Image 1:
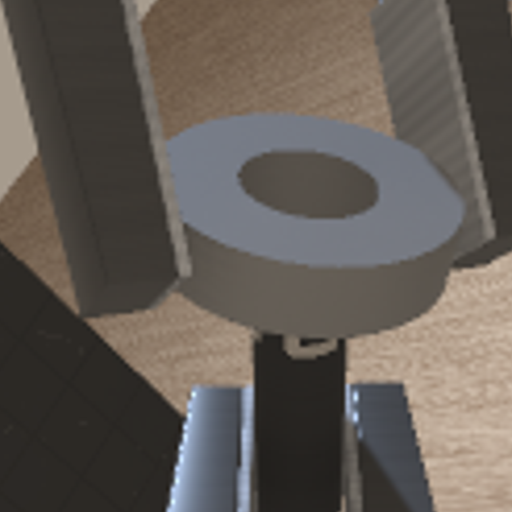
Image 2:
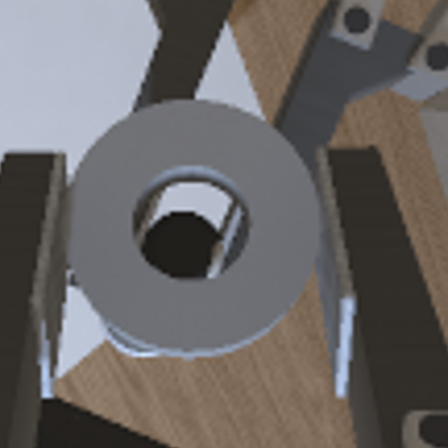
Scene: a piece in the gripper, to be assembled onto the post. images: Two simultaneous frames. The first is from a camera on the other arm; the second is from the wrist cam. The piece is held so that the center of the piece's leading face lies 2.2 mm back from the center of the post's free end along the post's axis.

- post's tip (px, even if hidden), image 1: (300, 261)
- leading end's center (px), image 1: (299, 253)
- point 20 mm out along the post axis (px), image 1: (302, 102)
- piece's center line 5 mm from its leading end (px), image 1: (305, 215)
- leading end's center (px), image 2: (191, 236)
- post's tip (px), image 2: (184, 248)
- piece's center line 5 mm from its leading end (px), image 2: (191, 228)
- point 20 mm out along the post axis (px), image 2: (201, 221)
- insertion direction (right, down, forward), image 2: [-0.09, 0.18, 0.98]
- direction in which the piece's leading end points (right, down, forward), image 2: [0.02, 0.19, 0.98]
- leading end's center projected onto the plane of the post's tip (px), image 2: (189, 238)
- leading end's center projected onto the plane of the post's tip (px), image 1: (299, 269)

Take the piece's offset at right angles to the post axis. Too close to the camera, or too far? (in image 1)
Too close.

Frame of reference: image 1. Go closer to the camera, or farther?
Farther.

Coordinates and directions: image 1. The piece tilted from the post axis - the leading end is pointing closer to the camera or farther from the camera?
closer

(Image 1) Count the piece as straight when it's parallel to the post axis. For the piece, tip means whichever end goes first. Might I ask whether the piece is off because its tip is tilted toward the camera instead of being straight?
Yes

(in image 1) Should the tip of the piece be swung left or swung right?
It should be swung right.

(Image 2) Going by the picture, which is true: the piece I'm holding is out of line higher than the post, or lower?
higher
